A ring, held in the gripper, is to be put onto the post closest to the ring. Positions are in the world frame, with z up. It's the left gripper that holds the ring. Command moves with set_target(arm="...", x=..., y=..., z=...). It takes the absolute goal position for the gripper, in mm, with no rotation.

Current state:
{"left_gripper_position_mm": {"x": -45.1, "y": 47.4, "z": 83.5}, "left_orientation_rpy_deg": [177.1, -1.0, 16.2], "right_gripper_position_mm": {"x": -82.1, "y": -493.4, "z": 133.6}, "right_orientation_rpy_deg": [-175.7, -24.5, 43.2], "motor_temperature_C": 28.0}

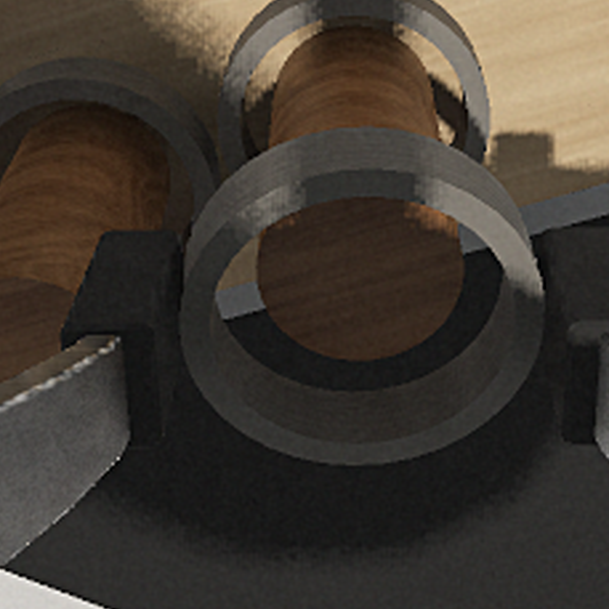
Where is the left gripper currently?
{"x": -45.1, "y": 47.4, "z": 83.5}
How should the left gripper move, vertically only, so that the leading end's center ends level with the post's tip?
set_target(arm="left", x=-45.1, y=47.4, z=81.3)
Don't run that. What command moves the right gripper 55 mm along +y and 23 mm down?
set_target(arm="right", x=-82.1, y=-438.4, z=110.6)
